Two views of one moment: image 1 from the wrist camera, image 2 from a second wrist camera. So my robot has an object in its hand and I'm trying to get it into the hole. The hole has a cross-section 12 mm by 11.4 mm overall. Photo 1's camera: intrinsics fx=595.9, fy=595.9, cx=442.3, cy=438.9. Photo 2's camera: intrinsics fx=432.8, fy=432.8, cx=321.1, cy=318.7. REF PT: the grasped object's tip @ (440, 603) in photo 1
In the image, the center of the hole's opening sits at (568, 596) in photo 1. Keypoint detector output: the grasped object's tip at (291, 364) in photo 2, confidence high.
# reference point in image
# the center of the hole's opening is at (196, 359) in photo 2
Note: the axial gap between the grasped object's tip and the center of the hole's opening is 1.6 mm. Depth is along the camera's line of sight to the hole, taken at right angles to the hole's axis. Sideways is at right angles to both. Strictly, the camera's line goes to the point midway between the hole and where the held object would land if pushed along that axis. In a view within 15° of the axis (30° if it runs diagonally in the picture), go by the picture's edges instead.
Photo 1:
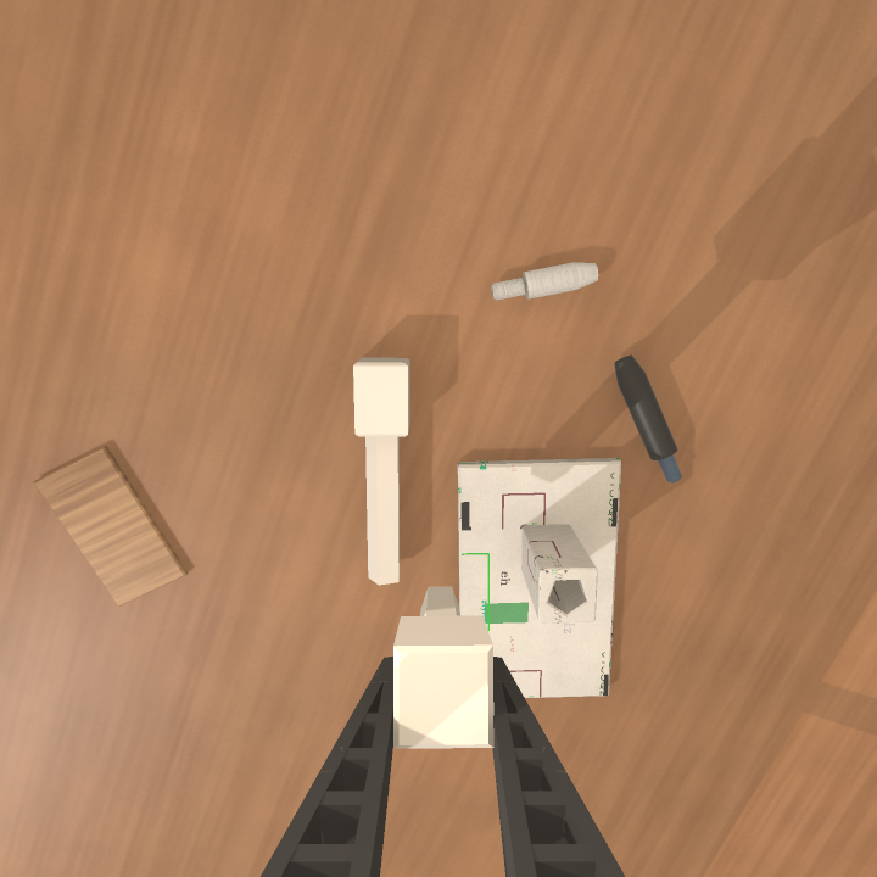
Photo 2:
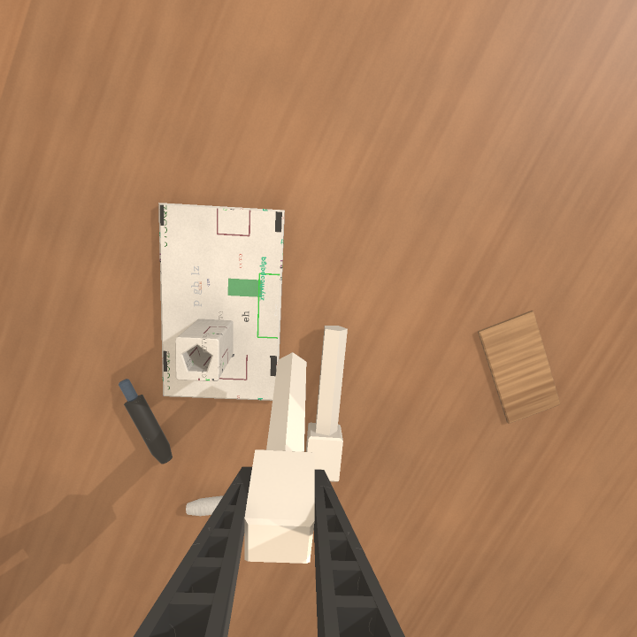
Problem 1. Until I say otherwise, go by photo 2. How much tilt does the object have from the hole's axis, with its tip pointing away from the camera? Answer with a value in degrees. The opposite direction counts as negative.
-16
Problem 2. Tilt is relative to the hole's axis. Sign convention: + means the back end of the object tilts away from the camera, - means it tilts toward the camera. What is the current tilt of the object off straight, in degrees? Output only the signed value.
+16
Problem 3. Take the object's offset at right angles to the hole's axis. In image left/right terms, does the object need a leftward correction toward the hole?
Yes
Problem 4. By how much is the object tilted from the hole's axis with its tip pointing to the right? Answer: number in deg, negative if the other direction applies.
-7
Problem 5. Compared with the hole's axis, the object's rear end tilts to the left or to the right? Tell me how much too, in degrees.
7° right
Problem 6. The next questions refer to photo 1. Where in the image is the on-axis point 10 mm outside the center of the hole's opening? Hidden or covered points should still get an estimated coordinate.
(575, 613)
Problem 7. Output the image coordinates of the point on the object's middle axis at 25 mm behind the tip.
(440, 623)
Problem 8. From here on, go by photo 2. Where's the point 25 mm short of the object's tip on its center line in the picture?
(288, 405)
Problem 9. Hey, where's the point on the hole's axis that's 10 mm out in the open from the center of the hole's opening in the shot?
(190, 367)
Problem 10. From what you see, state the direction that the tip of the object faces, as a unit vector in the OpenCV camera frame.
[-0.02, -0.49, 0.87]
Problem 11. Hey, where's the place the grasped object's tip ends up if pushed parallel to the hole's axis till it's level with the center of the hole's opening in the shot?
(292, 363)
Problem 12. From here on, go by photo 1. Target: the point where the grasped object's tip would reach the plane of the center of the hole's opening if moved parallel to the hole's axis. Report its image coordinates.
(440, 600)
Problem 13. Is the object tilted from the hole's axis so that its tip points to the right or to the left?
Left
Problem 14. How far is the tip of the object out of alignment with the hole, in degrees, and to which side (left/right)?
4 degrees, left
